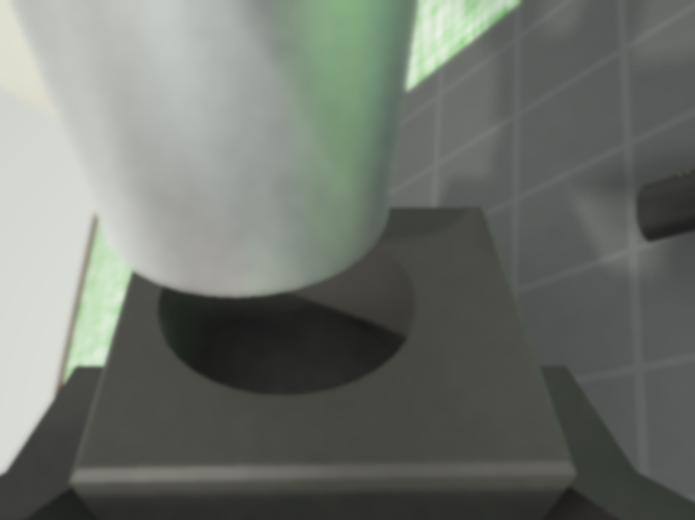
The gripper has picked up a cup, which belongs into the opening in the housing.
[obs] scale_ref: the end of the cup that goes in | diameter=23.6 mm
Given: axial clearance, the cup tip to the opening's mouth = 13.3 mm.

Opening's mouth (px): [287, 296]
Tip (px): [247, 203]
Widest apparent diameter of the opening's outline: 259 px
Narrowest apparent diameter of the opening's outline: 171 px
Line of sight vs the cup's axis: 60°
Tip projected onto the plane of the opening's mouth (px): [261, 324]
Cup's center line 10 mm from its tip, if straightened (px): [230, 64]
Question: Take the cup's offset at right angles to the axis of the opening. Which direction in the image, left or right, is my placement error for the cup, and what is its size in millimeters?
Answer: Left, 3.0 mm
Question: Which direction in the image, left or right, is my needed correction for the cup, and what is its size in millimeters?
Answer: Right, 3.0 mm
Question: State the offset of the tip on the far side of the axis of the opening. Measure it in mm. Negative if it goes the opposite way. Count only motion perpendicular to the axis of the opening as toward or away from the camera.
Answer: -4.0
